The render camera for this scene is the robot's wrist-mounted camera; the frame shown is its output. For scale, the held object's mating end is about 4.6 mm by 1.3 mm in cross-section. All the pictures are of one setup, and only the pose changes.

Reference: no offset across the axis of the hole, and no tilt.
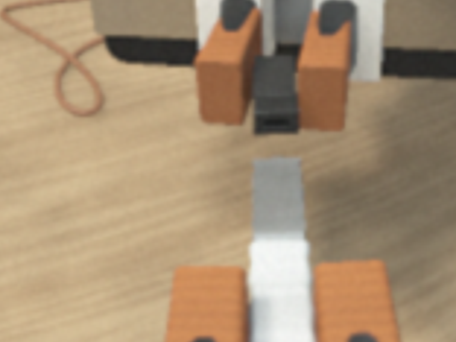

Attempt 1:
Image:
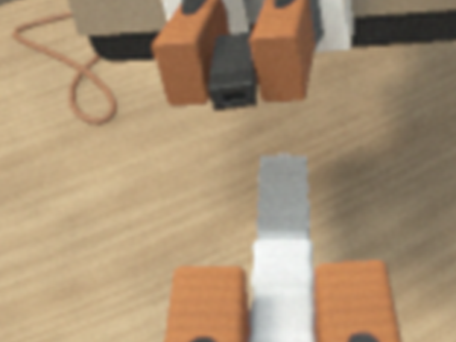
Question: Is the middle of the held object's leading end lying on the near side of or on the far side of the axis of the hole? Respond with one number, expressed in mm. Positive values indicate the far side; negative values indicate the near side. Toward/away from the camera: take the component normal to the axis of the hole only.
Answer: +2.7

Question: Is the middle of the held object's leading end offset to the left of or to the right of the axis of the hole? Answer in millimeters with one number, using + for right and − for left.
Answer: +10.0

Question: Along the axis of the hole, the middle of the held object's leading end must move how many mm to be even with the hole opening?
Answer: 15.7 mm

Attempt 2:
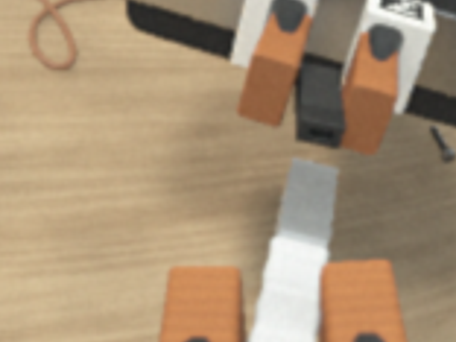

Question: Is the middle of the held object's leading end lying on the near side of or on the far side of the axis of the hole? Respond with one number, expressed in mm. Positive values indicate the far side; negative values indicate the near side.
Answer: -1.0

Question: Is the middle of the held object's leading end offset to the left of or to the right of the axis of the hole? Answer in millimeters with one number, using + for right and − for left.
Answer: -1.8

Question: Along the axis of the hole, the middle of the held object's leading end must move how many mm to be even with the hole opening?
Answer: 10.5 mm

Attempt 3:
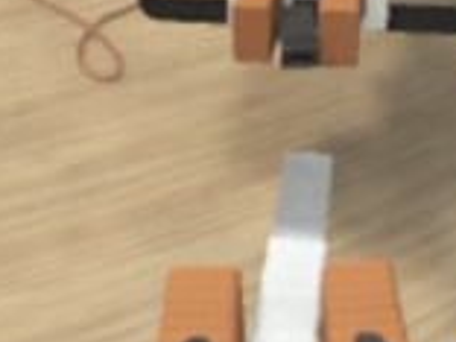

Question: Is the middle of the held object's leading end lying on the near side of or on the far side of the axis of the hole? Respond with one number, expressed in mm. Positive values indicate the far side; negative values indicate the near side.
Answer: -2.2

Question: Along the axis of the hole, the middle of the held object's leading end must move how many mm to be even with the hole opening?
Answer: 39.6 mm

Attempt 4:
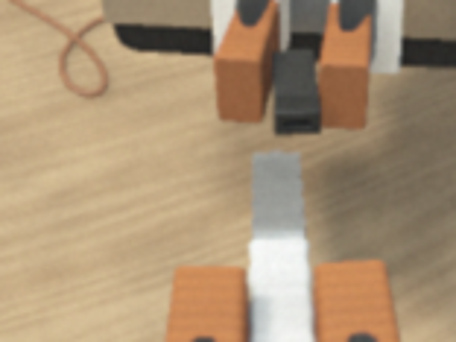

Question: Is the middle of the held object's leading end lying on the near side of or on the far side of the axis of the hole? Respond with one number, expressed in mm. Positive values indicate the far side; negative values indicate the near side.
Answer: -0.3

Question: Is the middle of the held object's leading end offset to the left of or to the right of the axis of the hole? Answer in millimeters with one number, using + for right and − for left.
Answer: -4.4

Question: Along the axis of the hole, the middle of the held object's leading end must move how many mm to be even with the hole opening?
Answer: 8.6 mm

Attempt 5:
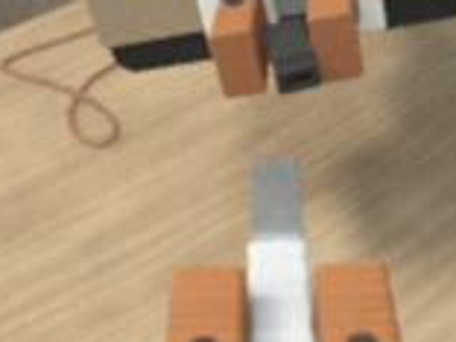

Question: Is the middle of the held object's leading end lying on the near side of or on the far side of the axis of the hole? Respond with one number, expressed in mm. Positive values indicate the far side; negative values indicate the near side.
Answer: +5.5

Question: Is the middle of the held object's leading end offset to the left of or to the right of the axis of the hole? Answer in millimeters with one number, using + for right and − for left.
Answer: -8.5

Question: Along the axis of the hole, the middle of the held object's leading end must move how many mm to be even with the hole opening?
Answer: 17.5 mm

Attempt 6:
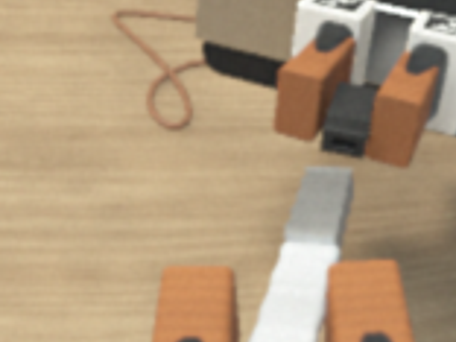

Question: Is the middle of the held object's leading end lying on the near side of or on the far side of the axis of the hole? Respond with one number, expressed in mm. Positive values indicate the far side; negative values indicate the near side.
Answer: -1.1

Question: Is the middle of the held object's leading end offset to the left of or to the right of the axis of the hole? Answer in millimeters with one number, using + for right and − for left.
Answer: -0.5

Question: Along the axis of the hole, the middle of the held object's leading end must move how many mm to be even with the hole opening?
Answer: 11.9 mm

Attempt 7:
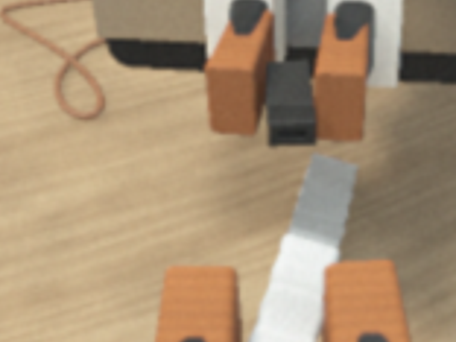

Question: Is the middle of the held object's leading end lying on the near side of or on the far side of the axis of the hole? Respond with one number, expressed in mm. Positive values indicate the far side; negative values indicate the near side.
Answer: +3.1

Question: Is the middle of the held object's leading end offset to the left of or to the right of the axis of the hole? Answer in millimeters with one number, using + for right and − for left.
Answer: +7.5

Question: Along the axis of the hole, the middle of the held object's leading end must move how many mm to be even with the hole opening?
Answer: 4.6 mm
